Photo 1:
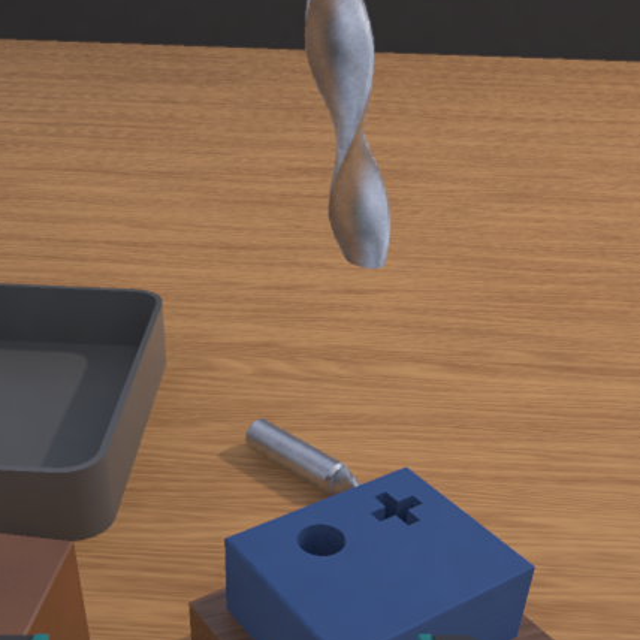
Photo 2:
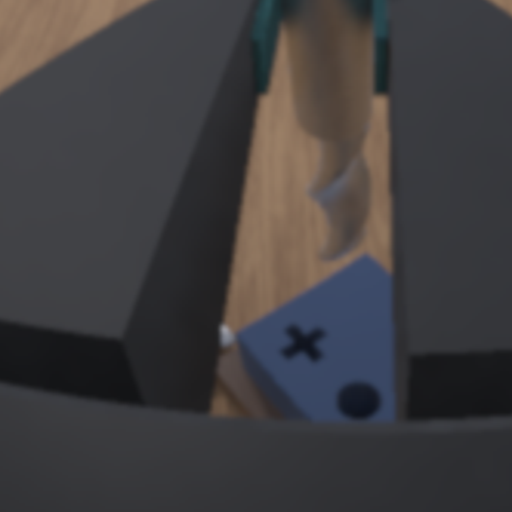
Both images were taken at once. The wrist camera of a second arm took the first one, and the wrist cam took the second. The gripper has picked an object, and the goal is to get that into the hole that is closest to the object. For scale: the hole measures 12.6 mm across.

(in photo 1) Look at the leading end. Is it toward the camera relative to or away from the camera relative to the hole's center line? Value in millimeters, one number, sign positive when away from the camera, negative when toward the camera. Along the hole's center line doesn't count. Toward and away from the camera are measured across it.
+3.3
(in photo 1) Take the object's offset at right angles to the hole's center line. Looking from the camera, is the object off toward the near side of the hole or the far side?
Far side
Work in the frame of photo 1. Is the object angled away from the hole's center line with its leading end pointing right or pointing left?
right
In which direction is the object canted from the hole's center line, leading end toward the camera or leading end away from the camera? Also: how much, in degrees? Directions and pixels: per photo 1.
1° toward
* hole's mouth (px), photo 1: [321, 539]
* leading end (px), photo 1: [364, 260]
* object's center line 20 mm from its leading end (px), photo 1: [352, 161]
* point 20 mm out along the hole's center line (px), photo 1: [325, 476]
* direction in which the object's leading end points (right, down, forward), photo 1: [0.17, 0.79, 0.59]
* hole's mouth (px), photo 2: [358, 400]
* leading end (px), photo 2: [342, 243]
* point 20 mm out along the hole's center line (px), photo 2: [358, 371]
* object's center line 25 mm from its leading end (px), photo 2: [339, 189]
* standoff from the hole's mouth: 73.3 mm
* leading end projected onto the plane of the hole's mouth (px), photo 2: [346, 384]
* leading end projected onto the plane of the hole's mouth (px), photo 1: [342, 533]
